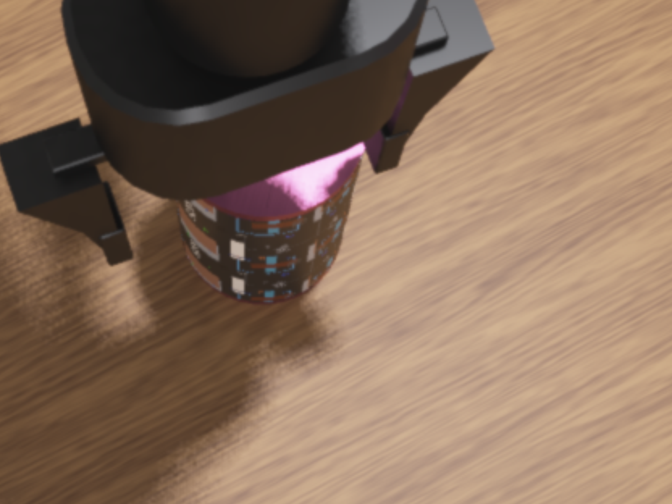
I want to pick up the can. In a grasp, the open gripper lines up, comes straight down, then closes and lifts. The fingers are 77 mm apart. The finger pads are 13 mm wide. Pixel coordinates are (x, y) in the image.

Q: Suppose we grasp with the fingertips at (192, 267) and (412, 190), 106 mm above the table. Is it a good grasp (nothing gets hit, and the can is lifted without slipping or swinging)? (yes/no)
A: no
